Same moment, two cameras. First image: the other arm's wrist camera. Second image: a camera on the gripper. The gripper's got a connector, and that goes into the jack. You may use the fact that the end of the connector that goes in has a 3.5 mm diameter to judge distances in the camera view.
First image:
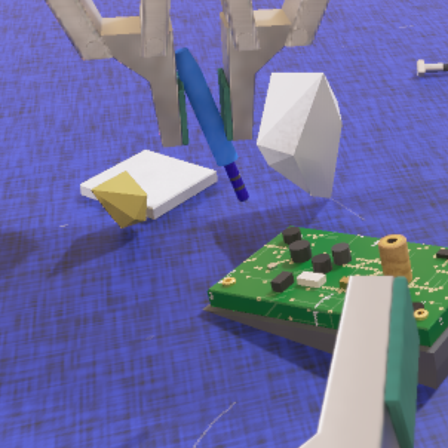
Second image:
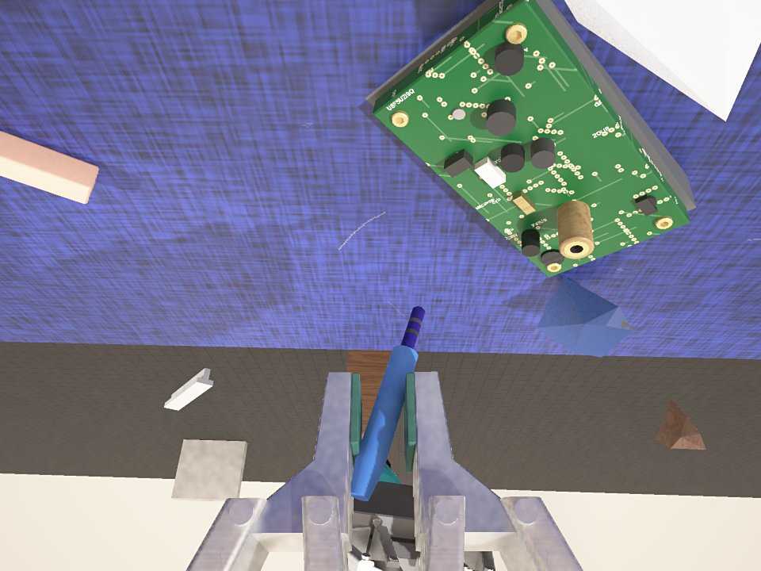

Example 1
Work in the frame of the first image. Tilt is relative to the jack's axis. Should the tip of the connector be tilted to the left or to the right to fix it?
The tip should be tilted to the left.
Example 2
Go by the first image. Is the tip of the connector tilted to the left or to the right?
The tip is tilted to the right.
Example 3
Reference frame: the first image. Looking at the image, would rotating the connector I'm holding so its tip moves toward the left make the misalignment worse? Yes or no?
No
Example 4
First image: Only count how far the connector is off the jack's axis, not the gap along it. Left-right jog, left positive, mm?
-42.7 mm
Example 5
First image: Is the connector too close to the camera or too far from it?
Too close
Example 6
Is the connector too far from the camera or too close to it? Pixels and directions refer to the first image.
Too close to the camera, by 3.7 mm.
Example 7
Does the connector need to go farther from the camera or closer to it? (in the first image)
Farther from the camera, by 3.7 mm.
